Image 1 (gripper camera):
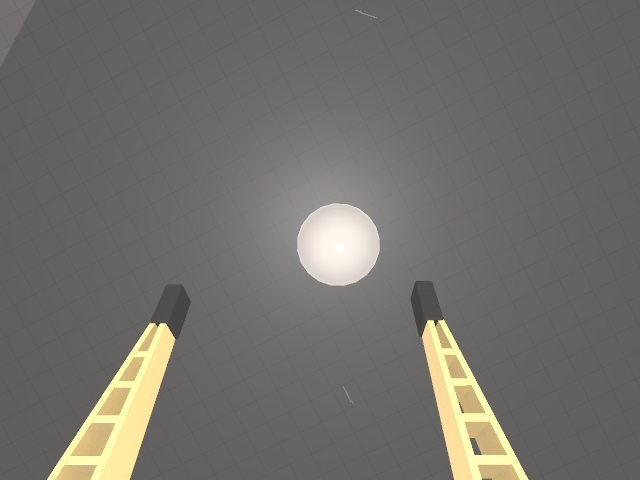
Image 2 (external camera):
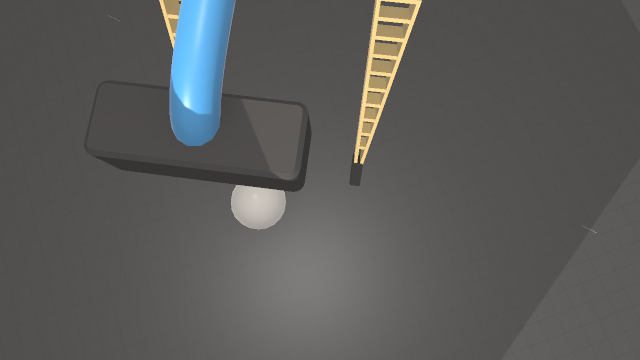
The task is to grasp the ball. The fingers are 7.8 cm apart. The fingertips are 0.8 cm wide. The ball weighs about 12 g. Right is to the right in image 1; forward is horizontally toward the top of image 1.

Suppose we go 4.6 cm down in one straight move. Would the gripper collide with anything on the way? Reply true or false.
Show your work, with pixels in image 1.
Path of the gripper's tip: (299, 291) to (306, 272)
Height above the table: 3.9 cm to -0.7 cm
After 3.7 cm, a finger hits the table at (220, 283).
Answer: true
